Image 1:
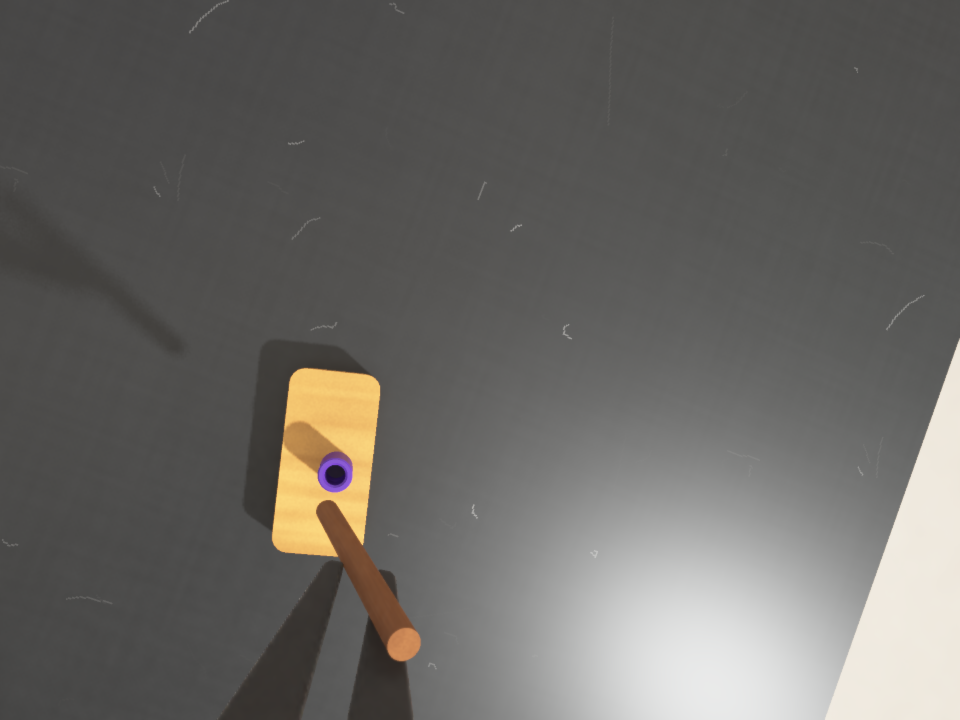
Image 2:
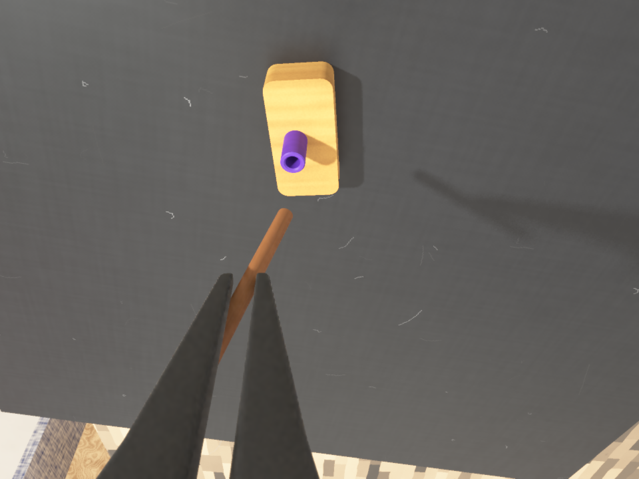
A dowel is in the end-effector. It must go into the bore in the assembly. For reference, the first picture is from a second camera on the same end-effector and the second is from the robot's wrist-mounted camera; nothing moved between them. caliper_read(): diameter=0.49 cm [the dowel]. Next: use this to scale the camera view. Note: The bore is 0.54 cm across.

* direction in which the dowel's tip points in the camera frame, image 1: [-0.33, -0.12, 0.94]
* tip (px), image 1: [327, 510]
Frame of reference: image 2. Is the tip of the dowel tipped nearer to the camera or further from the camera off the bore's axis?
further
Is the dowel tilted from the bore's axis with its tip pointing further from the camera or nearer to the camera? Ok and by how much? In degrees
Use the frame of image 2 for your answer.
further, 3°
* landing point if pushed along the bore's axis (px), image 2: [293, 155]
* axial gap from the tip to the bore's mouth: 32.6 mm
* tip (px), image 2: [285, 214]
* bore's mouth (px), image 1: [335, 475]
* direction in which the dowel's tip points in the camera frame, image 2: [0.26, -0.61, 0.75]
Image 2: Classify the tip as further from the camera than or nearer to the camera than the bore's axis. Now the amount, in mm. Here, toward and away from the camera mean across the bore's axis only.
nearer, 3.3 mm
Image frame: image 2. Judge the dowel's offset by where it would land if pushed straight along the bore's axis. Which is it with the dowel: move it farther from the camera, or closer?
Move it farther from the camera, 3.3 mm.
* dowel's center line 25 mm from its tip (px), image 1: [348, 548]
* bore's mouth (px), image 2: [292, 163]
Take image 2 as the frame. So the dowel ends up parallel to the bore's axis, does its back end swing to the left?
no
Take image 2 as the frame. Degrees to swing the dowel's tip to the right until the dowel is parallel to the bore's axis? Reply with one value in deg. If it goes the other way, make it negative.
-13
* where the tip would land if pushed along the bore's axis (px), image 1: [331, 487]
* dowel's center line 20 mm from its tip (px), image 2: [264, 254]
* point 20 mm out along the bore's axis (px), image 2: [288, 197]
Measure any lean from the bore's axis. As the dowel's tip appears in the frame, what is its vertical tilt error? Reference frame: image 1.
Tip tilted up
